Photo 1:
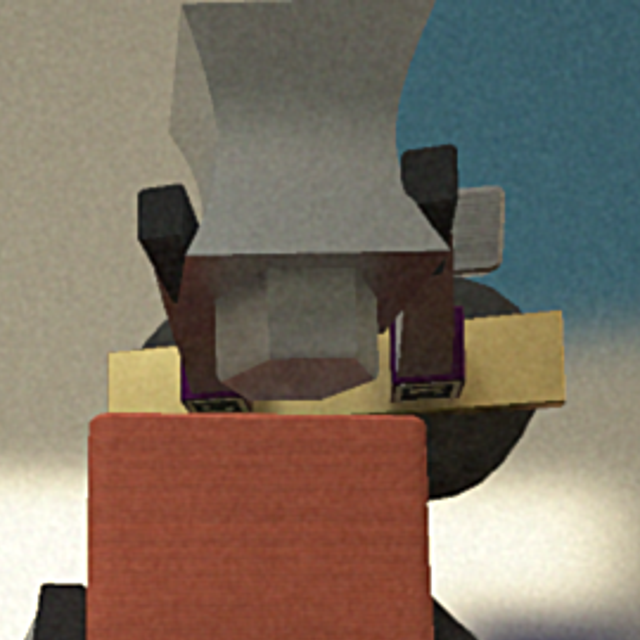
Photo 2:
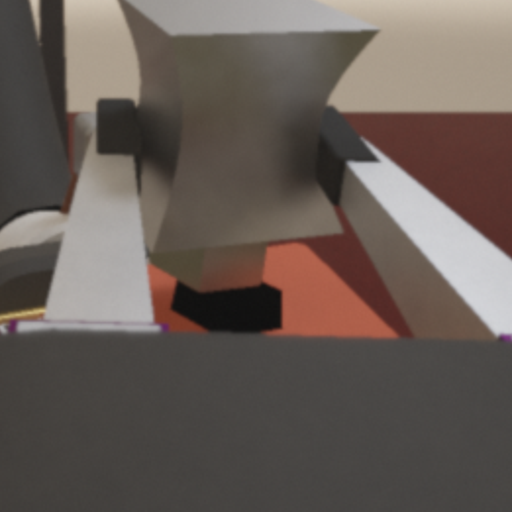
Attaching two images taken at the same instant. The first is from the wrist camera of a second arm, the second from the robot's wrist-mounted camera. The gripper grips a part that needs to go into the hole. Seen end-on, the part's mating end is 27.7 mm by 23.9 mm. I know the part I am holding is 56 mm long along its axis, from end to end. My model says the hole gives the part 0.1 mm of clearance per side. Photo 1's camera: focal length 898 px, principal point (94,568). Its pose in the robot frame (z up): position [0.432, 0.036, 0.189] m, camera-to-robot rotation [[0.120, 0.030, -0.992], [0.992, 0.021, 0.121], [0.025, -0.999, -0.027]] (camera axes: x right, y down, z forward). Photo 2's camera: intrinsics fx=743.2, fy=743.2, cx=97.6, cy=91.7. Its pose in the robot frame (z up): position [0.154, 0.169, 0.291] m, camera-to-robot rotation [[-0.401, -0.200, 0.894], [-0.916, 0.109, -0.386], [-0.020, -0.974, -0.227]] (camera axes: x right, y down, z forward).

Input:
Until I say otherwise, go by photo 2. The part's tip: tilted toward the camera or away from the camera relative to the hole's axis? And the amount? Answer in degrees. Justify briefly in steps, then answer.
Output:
Tip at (207,258)
50 mm back along its center line: (233,39)
If it were straight, that would be at (231,40)
The difference has a component of 1.3 px away from the camera
At about 1.45 px/mm, that's 1.3 / 1.45 = 0.9 mm
Its rear end leans asin(0.9 / 50) = 1° that way, so its tip points toward the camera
So: Toward, 1°

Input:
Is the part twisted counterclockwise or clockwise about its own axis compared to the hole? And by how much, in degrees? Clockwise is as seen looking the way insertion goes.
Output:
Clockwise, 2°

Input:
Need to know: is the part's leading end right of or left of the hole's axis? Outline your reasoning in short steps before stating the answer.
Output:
Tip at (207,258), hole at (227,299)
Gap along the axis ≈ 10.5 mm
Pushed straight in, it lands at (203,298)
Its miss has a component of 24.1 px left
Scale that way ≈ 4.54 px/mm
Offset = 24.1 / 4.54 = 5.3 mm
So: Left

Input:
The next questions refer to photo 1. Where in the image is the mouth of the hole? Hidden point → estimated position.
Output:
(267,443)

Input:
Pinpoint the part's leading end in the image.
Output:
(298,381)

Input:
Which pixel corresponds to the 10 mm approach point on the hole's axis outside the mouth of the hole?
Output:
(266,386)

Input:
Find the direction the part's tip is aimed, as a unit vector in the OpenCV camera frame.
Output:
[0.01, 0.99, -0.11]

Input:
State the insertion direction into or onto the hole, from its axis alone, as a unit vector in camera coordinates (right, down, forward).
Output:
[-0.01, 0.99, -0.12]

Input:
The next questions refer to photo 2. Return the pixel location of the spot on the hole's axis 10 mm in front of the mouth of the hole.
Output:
(232,261)

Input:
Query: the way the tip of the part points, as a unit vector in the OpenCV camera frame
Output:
[-0.05, 0.94, 0.34]

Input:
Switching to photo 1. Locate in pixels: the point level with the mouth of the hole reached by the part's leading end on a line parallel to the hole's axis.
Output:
(299,440)

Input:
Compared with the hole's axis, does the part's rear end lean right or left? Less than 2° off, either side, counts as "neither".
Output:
neither

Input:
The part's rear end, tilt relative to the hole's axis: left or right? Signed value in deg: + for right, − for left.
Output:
-1
